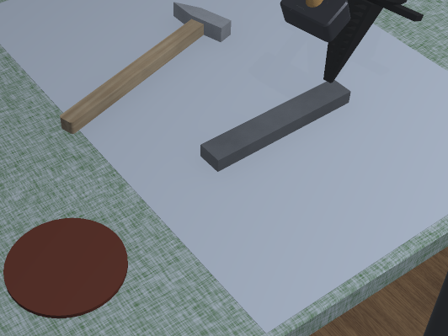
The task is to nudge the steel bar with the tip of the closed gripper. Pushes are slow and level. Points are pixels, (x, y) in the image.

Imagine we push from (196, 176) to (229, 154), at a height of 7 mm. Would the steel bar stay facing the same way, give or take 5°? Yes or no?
Yes
